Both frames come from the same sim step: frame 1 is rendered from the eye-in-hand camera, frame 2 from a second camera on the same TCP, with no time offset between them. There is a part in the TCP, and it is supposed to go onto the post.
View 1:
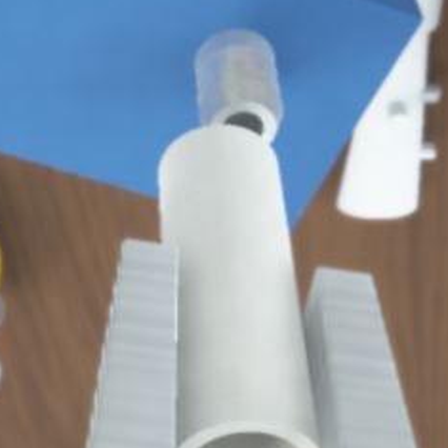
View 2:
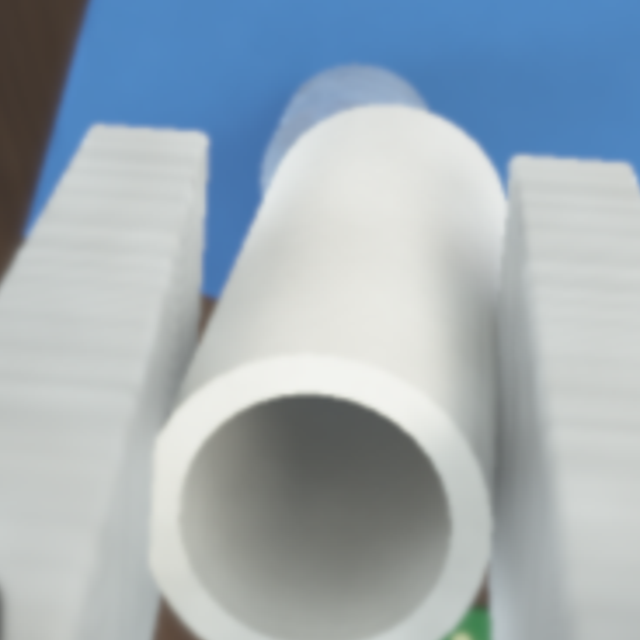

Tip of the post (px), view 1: (242, 129)
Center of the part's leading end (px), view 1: (218, 170)
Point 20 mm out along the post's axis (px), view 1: (255, 231)
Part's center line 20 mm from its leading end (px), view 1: (228, 281)
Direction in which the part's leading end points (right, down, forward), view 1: [0.01, -0.66, 0.75]
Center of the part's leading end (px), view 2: (386, 220)
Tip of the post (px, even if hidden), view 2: (339, 195)
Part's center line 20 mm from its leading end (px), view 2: (361, 323)
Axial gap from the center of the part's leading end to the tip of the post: 8.0 mm
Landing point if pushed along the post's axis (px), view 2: (394, 186)
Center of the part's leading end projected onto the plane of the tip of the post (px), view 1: (214, 131)
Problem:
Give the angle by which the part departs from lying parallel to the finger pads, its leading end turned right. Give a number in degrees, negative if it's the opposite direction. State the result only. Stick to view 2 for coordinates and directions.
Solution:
3
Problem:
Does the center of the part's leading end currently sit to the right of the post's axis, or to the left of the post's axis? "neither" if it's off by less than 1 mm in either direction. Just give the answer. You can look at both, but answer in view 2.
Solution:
Right
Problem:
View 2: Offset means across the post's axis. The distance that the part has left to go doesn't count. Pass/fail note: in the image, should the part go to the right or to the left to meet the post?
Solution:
To the left
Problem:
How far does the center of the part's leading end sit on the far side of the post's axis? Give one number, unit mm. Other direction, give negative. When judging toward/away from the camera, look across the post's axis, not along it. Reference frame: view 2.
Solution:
-1.6
